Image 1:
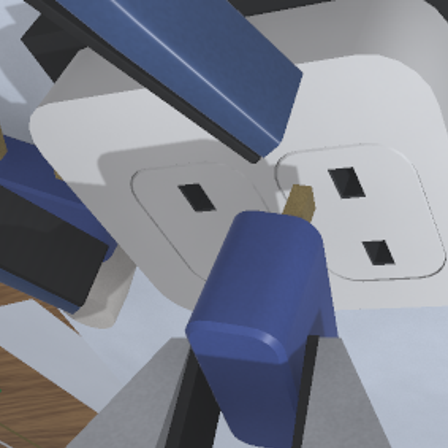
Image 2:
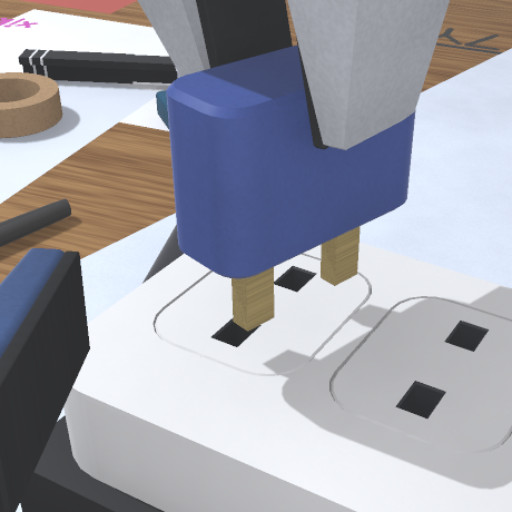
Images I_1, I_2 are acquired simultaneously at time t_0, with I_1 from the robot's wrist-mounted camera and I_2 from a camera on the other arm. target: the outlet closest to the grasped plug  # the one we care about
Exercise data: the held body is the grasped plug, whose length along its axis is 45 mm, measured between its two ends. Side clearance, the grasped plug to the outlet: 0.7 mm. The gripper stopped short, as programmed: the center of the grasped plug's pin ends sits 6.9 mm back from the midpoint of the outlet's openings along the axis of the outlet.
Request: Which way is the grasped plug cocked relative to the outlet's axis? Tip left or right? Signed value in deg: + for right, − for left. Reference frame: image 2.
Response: 0.0
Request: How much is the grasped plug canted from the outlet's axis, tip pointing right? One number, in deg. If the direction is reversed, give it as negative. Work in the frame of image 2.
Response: 0.0
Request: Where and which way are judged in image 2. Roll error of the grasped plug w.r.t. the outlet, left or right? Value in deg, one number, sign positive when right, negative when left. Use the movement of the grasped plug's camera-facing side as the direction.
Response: -16.2
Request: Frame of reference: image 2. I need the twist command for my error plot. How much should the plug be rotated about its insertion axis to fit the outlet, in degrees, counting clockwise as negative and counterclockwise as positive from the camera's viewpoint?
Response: 16.2°
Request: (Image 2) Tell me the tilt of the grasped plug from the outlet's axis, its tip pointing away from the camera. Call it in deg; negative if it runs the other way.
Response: 0.0
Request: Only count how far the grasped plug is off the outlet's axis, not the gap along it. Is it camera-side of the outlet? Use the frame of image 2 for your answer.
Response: Yes.
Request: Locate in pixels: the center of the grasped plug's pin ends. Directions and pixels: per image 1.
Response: (311, 231)
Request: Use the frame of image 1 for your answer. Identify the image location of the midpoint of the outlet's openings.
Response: (363, 220)
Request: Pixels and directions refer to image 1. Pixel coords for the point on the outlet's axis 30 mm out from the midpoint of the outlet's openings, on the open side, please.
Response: (332, 322)
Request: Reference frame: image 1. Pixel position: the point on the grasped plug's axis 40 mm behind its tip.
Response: (259, 378)
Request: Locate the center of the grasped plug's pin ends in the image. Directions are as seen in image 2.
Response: (298, 299)
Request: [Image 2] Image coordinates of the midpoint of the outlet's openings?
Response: (266, 303)
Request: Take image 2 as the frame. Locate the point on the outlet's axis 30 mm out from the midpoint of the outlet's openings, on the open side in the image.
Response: (265, 166)
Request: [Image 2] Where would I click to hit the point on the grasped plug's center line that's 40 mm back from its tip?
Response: (301, 94)
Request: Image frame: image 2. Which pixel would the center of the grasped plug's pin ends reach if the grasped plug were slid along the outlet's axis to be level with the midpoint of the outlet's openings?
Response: (297, 328)
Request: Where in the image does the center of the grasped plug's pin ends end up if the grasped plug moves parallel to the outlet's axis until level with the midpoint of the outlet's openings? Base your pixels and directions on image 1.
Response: (319, 210)
